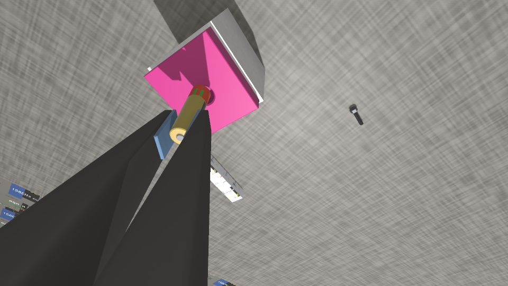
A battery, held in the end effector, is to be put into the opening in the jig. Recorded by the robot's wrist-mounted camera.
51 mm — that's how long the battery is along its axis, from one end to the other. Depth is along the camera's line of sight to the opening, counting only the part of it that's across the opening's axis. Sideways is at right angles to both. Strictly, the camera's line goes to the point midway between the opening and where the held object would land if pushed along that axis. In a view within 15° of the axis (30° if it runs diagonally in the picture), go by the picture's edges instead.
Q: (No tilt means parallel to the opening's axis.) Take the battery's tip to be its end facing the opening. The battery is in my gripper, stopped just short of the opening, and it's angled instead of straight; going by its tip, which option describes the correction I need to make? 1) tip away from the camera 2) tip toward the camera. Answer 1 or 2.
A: 1
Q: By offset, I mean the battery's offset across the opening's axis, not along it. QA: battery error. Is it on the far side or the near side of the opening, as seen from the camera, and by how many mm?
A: Near side, 5.7 mm
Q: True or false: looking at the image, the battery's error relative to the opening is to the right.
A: False
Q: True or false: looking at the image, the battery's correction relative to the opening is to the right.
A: True
